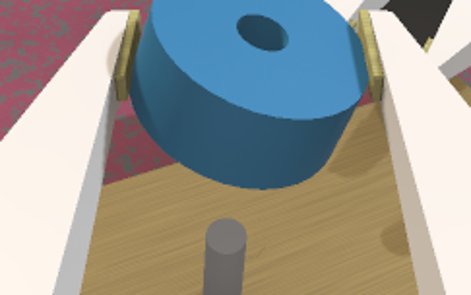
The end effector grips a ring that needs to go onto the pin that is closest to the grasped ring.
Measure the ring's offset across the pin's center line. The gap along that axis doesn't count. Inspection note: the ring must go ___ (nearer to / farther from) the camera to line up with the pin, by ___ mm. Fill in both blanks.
Nearer to, 3.8 mm
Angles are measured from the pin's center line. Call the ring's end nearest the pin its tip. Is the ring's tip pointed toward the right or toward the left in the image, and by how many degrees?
Toward the left, 14.4°
